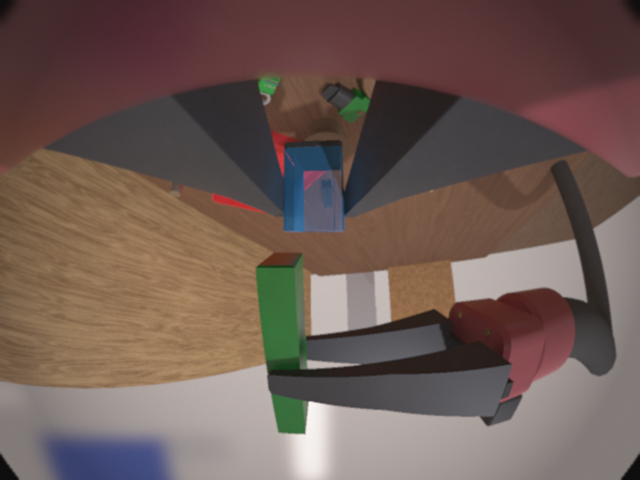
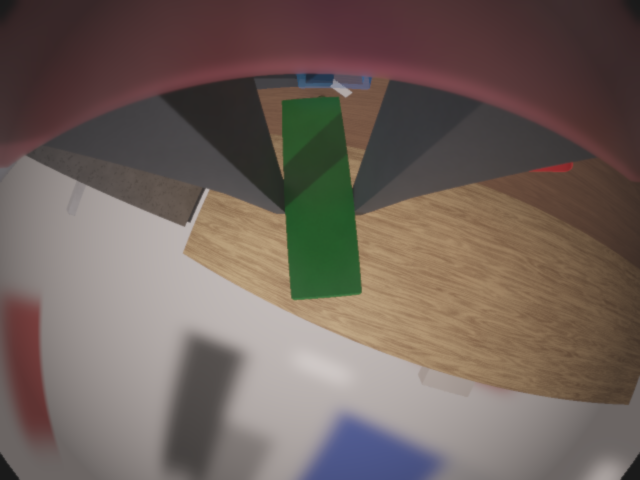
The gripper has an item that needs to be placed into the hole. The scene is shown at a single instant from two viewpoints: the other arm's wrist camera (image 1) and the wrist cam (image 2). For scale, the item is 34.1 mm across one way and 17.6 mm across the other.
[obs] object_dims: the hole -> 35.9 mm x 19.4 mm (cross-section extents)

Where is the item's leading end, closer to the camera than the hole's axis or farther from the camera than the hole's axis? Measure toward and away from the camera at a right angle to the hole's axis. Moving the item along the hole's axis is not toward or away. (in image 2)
Farther
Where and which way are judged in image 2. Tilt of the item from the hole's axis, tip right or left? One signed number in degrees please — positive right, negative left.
-5.7
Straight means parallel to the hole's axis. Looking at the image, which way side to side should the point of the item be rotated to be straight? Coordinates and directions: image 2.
Right
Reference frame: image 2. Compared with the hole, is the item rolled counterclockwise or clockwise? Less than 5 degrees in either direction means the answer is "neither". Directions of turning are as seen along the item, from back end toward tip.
neither
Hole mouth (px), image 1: (317, 231)
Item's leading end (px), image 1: (281, 257)
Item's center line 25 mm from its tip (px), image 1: (284, 304)
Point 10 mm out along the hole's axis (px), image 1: (317, 249)
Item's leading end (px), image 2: (310, 105)
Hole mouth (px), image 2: (334, 72)
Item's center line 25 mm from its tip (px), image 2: (313, 137)
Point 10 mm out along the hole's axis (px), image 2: (334, 84)
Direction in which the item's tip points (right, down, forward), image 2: [-0.08, -0.99, 0.11]
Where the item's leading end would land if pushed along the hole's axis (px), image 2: (311, 90)
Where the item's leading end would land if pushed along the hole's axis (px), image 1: (281, 231)
